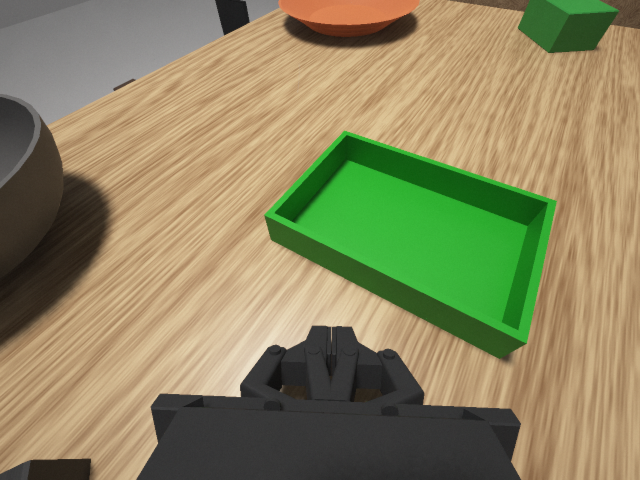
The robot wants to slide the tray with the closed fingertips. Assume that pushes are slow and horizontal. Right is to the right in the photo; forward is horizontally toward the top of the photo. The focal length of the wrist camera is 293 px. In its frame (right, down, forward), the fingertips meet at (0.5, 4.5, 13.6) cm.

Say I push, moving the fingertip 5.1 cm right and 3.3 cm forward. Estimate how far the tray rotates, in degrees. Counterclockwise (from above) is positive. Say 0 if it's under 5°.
18

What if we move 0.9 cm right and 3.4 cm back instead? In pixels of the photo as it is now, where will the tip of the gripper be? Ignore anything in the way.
(355, 422)
